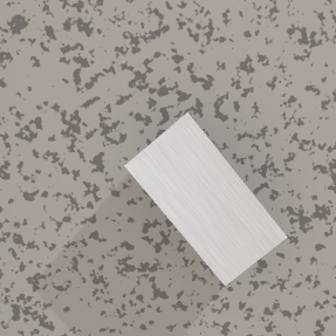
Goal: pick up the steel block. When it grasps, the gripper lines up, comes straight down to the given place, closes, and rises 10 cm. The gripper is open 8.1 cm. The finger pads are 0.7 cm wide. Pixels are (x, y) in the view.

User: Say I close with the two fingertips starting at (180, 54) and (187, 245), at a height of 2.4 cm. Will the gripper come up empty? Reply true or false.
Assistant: true
